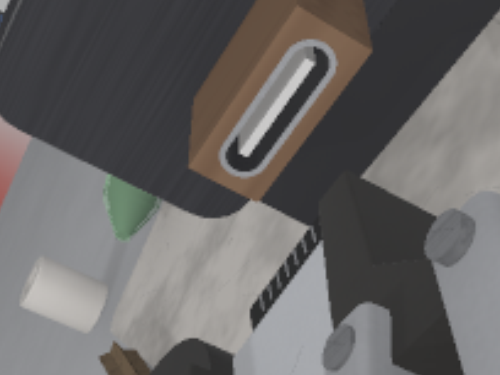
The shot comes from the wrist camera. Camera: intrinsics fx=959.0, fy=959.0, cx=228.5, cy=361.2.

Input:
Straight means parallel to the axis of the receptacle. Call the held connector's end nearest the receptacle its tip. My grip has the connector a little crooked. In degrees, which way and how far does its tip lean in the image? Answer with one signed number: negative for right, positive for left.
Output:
6.4°

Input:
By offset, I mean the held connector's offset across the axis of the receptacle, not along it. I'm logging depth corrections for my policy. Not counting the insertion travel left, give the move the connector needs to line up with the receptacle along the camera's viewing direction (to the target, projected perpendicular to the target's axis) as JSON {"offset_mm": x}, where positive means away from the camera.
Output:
{"offset_mm": -2.8}

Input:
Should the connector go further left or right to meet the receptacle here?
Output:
left

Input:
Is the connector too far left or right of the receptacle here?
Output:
right

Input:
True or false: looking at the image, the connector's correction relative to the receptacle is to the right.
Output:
False
